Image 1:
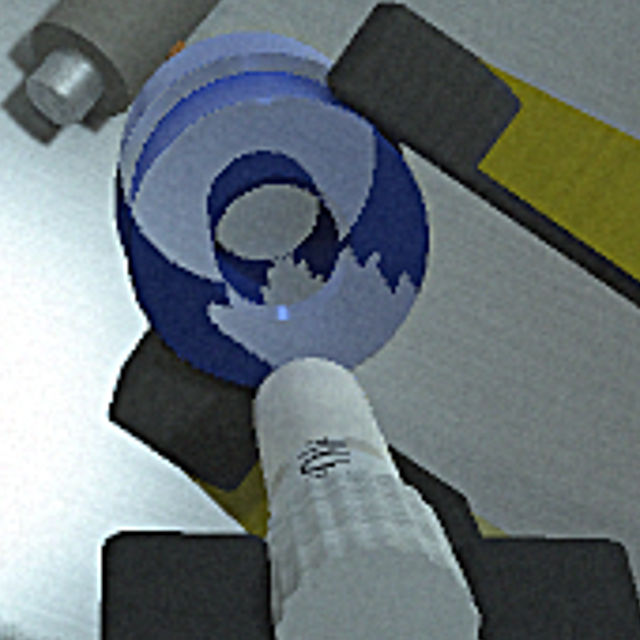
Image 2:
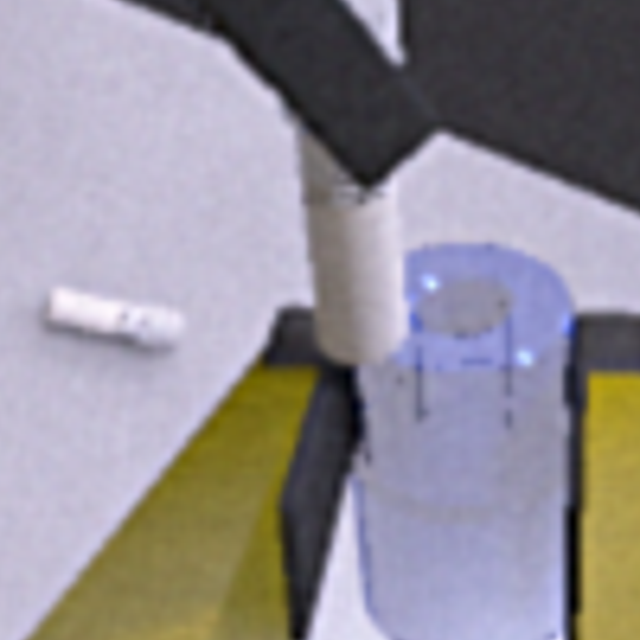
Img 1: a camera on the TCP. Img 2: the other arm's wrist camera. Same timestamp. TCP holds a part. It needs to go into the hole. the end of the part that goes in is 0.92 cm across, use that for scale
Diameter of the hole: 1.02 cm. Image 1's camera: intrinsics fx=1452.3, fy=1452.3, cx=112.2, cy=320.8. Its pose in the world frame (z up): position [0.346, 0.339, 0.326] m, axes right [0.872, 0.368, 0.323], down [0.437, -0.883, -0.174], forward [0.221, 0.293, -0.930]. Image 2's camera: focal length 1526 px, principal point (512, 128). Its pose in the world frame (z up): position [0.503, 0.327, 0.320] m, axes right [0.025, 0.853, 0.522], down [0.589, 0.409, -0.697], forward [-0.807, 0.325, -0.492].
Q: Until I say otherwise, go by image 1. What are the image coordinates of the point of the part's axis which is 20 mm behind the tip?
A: (338, 507)
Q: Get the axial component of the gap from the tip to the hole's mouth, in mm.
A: 2
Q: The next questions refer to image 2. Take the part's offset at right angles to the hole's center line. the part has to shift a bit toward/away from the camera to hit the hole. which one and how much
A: away, 8 mm
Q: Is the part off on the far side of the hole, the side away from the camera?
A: No
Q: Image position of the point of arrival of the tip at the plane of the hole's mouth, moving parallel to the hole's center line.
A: (364, 355)
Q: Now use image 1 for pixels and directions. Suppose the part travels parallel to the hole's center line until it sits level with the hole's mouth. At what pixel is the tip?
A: (306, 399)
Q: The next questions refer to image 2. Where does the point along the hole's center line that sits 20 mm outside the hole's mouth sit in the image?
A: (451, 142)
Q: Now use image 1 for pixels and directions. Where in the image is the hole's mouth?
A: (277, 248)
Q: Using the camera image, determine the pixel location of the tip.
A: (308, 408)
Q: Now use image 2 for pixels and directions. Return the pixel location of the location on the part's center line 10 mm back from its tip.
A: (355, 257)
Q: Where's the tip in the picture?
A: (362, 338)
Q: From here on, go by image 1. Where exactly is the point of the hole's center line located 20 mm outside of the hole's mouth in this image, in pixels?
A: (301, 317)
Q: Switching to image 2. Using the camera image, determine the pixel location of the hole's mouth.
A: (459, 302)
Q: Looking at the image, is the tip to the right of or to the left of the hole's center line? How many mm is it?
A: 10 mm left
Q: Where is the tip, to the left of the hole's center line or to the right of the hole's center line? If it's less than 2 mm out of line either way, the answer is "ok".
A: Left
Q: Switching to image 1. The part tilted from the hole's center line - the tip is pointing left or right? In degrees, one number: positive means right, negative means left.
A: 0
